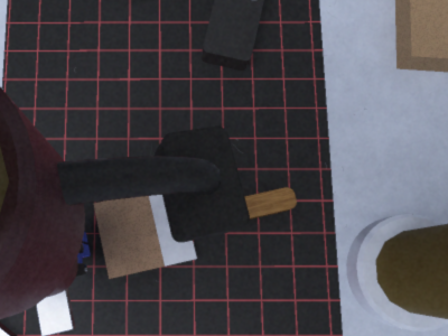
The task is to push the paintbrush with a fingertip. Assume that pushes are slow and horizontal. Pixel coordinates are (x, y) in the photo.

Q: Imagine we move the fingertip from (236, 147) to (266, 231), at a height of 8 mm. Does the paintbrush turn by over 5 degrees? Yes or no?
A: Yes
